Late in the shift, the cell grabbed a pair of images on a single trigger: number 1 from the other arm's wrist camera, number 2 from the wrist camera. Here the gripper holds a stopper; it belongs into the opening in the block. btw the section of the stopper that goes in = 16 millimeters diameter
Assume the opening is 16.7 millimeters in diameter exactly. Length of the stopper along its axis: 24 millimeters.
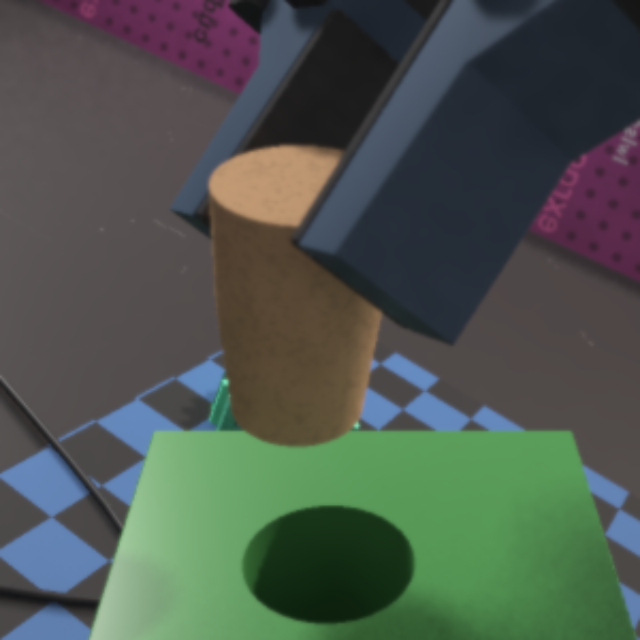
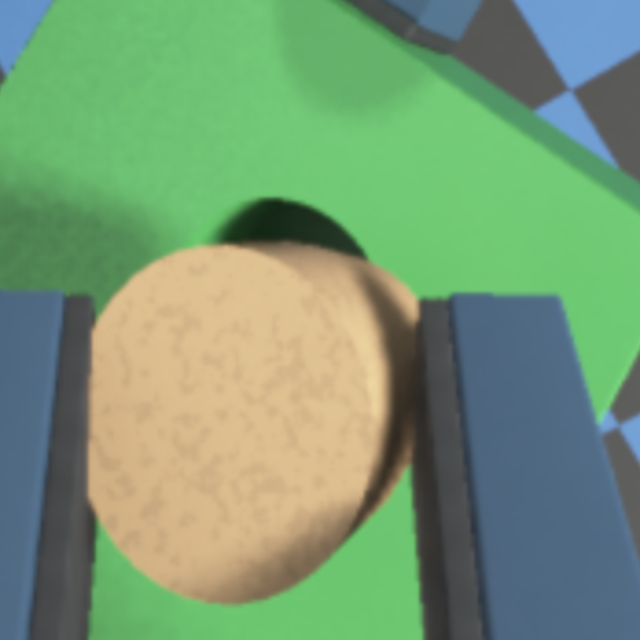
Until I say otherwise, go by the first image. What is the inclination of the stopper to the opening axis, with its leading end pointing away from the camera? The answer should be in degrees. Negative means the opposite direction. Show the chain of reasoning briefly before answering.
Leading end at [297, 404]
20 mm back along its center line: [301, 224]
If it were straight, that would be at [293, 217]
The difference has a component of 6.6 px nearer to the camera
At about 4.19 px/mm, that's 6.6 / 4.19 = 1.6 mm
Its tail end leans asin(1.6 / 20) = 5° that way, so its leading end points further from the camera
Final answer: 5
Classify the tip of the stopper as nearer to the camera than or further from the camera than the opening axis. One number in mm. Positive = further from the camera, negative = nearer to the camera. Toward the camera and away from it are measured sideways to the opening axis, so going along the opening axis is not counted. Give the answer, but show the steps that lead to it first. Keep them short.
The first image: leading end at [297, 404], opening at [328, 560]
The second image: leading end at [341, 366], opening at [272, 324]
Let g be the gap along the axis, d the offset away from the first image's camera, and s the offset to the right in the first image
s ≈ -2.9 mm
In the first image it looks 14.4 mm out along the axis: 0.77 g + 0.63 d + 0.01 s = 14.4
In the second image it looks 4.0 mm across the axis (down is positive): 0.82 d + 0.57 s = 4.0
Solving: g = 13.1 mm, d = 6.9 mm
Final answer: 6.9
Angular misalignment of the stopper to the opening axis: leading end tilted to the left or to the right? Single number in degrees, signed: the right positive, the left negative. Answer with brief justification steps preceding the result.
Leading end at [297, 404]
20 mm back along its center line: [301, 224]
If it were straight, that would be at [293, 217]
The difference has a component of 8.2 px to the right
At about 10.73 px/mm, that's 8.2 / 10.73 = 0.8 mm
Its tail end leans asin(0.8 / 20) = 2° that way, so its leading end points to the left
Final answer: -2
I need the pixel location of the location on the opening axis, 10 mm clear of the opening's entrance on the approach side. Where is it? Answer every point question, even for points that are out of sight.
[327, 471]
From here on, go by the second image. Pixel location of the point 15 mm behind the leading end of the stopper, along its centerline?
[271, 396]
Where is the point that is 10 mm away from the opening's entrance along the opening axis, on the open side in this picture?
[240, 340]
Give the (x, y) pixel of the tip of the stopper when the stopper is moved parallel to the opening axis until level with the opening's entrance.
[375, 342]
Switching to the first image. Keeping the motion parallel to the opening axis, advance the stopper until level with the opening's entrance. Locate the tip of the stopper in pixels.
[299, 515]
